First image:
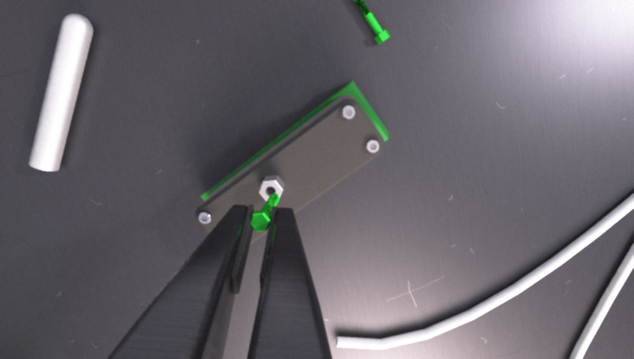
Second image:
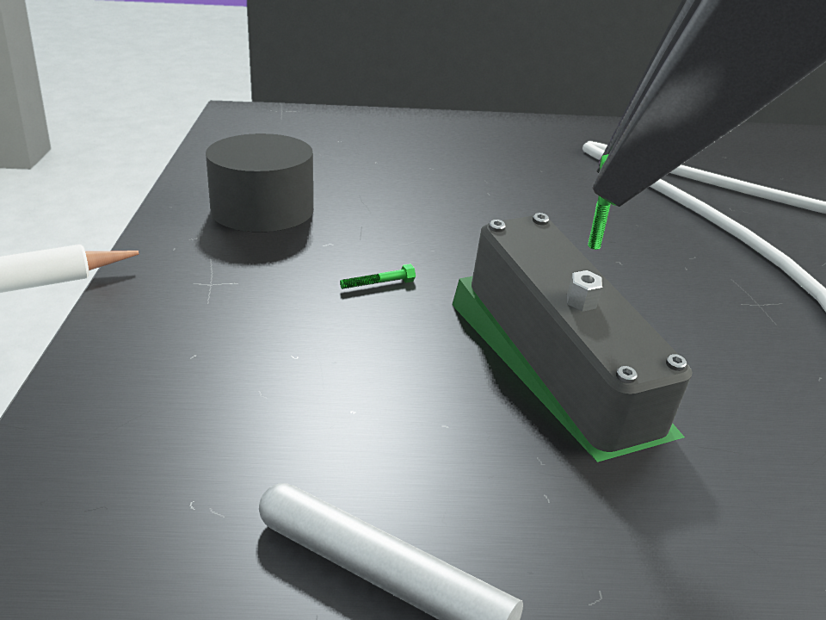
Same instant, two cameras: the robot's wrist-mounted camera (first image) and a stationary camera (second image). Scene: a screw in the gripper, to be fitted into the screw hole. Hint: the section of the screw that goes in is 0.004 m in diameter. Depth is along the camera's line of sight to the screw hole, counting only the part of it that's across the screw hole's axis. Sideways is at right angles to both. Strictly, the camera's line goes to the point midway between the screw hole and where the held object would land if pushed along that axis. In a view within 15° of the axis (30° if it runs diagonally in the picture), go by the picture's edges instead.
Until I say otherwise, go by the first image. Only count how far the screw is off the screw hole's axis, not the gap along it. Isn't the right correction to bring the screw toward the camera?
No
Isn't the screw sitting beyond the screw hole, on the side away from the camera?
No
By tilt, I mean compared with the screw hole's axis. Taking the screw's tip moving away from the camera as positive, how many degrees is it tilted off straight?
2°
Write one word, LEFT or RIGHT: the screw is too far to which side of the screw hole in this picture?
RIGHT
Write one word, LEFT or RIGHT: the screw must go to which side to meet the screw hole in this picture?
LEFT
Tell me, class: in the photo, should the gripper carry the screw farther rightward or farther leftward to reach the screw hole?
It should carry it farther leftward.
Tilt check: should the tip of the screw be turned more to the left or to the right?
left
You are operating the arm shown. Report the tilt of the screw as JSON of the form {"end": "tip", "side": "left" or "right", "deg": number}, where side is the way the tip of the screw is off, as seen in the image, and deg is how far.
{"end": "tip", "side": "right", "deg": 3}
